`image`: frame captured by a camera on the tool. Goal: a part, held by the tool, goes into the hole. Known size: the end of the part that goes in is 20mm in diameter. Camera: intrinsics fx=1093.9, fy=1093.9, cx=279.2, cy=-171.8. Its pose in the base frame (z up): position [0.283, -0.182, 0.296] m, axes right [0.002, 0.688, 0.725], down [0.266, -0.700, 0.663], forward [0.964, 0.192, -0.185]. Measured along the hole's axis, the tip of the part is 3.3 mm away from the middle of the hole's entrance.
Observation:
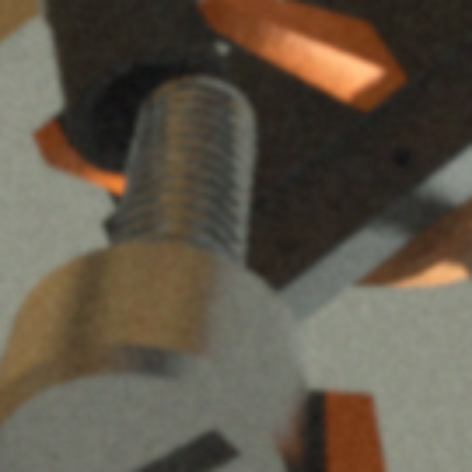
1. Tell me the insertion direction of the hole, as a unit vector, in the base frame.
[0.68, 0.29, -0.67]

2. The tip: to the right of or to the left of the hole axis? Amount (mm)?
right, 6.9 mm

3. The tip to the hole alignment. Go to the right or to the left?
left

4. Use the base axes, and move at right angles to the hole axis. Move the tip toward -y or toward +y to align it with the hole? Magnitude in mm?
-y, 5.4 mm

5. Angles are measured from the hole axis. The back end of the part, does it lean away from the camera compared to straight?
No

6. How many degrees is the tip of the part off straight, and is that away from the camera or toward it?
12°, away from the camera

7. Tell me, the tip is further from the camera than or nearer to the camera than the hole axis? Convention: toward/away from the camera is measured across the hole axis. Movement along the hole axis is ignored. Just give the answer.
further

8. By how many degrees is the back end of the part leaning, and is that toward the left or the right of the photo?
17°, toward the left.

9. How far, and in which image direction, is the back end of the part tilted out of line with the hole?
17° to the left

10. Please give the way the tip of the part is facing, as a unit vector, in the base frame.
[0.81, 0.45, -0.38]

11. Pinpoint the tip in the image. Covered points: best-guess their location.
(198, 123)

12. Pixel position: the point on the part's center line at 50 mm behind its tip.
(158, 360)

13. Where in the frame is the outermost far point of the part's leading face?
(208, 167)

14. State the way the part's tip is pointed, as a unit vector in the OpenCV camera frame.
[0.03, -0.35, 0.94]

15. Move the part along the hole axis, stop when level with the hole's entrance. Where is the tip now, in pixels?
(194, 109)
